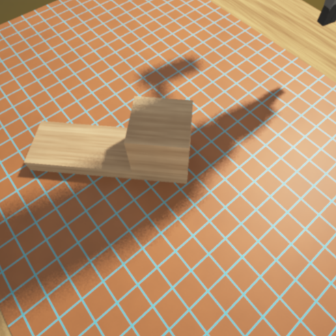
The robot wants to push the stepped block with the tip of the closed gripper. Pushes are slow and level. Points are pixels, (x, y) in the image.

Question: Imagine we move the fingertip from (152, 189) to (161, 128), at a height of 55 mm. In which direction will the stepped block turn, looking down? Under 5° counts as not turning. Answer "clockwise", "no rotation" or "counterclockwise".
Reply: counterclockwise
